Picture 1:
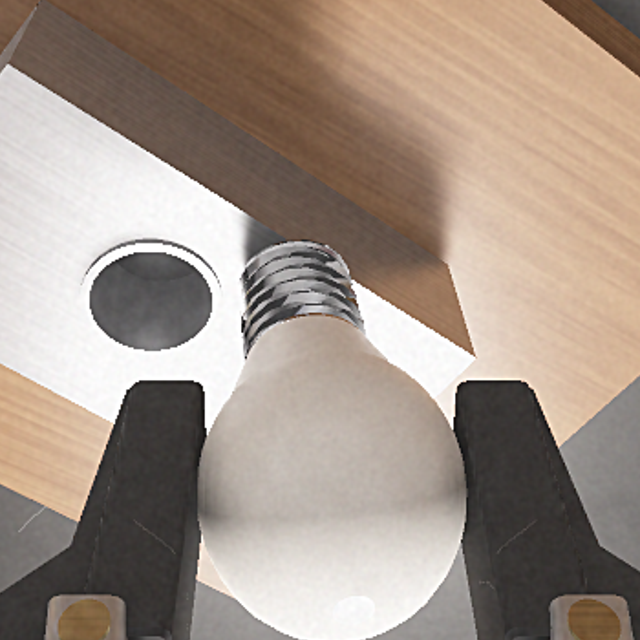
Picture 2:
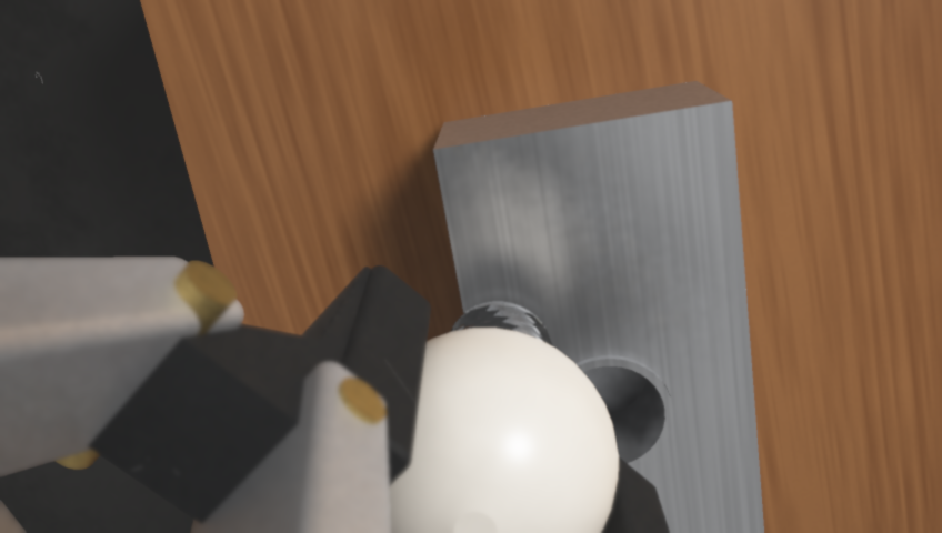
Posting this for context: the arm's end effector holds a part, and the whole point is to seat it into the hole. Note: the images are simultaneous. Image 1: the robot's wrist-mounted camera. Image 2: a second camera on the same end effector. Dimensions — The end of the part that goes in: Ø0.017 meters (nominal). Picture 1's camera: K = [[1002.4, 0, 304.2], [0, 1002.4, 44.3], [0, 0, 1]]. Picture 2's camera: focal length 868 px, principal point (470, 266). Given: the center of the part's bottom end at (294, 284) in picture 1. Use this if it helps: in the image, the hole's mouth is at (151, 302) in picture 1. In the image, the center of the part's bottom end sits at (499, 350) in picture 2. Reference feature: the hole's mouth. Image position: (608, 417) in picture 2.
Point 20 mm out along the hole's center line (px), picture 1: (137, 402)
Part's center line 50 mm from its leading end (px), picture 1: (352, 601)
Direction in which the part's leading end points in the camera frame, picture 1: [-0.13, -0.42, 0.90]
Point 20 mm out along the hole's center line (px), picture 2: (624, 488)
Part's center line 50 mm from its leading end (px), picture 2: (476, 526)
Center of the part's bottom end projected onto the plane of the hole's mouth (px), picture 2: (499, 348)
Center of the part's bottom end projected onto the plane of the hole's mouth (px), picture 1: (293, 280)
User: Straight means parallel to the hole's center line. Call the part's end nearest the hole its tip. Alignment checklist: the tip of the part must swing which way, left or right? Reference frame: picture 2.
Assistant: left
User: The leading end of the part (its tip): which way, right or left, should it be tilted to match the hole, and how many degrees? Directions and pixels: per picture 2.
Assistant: Left, 2°
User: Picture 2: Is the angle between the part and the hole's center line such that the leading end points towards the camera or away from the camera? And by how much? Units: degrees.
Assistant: Away, 4 degrees
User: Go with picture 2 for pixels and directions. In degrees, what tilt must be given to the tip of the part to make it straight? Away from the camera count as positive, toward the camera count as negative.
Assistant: -4°
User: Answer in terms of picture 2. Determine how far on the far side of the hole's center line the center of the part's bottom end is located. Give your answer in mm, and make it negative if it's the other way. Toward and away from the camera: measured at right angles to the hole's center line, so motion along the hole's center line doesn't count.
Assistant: -14.0
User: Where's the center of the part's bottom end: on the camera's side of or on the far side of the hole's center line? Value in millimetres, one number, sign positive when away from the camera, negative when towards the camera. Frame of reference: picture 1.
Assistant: -4.4
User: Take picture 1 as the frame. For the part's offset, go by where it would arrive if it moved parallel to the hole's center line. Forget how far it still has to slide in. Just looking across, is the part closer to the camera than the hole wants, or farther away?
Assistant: closer
